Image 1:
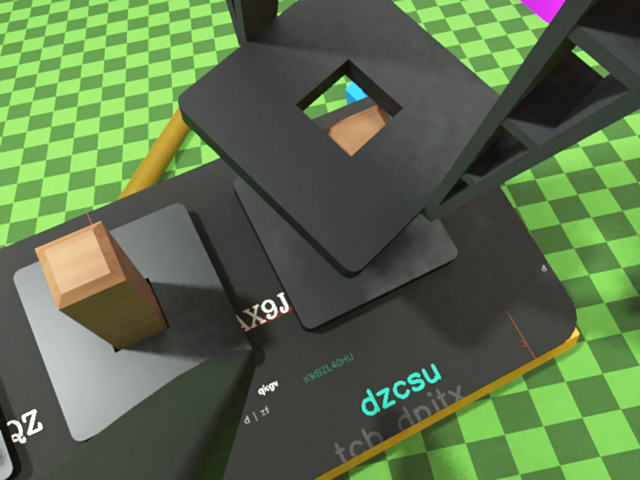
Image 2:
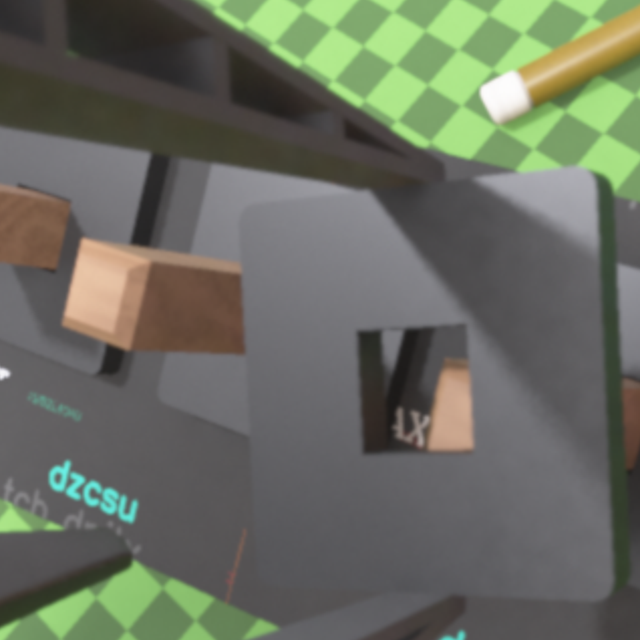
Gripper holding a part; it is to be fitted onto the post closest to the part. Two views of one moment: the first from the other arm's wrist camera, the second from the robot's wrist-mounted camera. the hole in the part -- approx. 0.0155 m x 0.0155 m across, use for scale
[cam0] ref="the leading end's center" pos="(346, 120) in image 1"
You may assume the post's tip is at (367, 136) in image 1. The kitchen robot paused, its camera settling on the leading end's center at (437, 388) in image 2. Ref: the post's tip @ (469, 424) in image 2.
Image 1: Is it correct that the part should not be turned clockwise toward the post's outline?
No
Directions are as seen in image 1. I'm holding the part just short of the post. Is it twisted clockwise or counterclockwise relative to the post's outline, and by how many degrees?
Counterclockwise, 18.8 degrees.
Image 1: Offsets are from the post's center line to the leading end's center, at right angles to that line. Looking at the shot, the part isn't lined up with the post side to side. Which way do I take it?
Right
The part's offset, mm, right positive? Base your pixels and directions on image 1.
-5.3 mm
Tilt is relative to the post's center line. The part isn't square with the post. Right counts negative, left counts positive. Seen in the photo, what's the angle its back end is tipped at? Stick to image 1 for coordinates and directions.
-1.5°
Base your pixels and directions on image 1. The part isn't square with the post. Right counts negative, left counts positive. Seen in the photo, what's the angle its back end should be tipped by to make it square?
1.5°
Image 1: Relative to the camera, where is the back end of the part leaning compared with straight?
Toward the camera
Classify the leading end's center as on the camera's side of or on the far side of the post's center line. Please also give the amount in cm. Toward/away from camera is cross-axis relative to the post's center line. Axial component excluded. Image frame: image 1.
0.03 cm to the far side
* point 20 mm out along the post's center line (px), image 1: (382, 85)
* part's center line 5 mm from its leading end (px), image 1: (349, 109)
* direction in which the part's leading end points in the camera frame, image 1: [-0.08, 0.28, 0.96]
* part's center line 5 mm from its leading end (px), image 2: (418, 390)
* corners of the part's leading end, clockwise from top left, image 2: (266, 210), (614, 170), (632, 591), (285, 577)
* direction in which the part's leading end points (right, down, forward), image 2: [0.42, -0.04, 0.91]
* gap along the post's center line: 0.38 cm
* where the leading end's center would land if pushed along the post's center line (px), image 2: (451, 388)
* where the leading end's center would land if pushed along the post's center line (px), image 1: (344, 129)
